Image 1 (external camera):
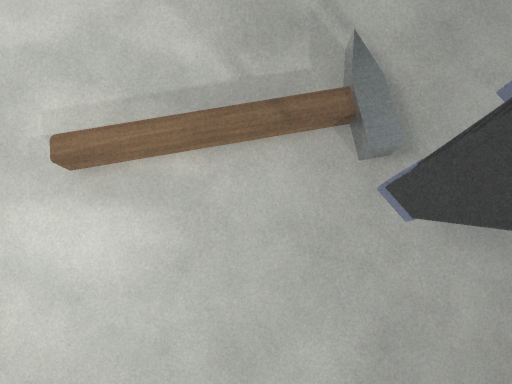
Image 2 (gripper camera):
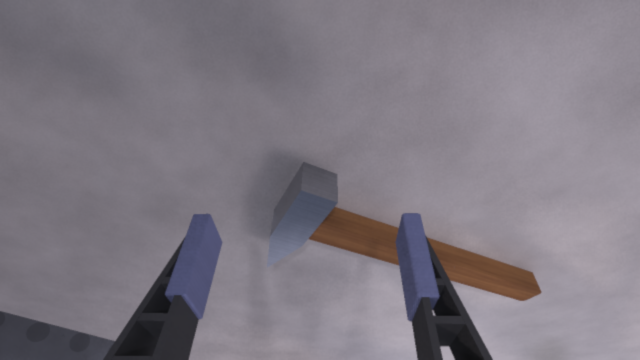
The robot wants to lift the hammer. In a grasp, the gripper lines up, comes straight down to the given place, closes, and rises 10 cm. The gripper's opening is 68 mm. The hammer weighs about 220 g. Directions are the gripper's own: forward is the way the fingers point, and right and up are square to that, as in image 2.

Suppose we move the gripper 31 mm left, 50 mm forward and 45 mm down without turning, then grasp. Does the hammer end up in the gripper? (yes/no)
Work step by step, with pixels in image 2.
Open fingertips: [204, 204] and [321, 204]
Their height above the table: 5 mm
Way in: a finger hits the hammer at [321, 215].
Answer: no

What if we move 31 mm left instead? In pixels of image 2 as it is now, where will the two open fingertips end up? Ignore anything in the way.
[136, 228] and [314, 228]
